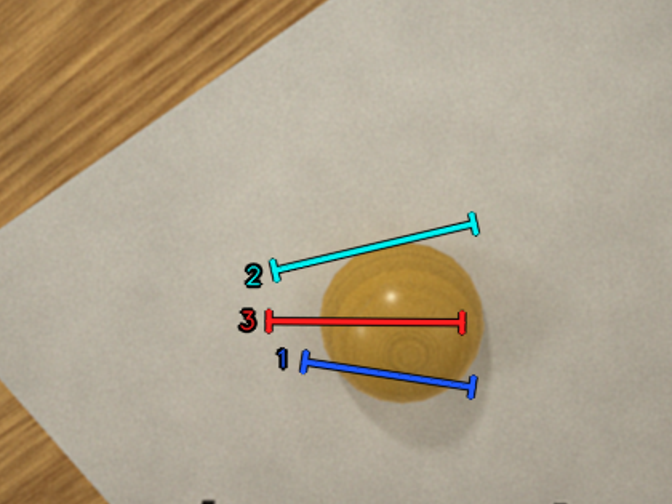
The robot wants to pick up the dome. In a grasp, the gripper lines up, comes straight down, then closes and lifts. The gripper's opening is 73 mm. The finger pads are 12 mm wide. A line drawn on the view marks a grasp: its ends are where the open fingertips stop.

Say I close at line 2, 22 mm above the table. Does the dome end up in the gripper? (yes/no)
no
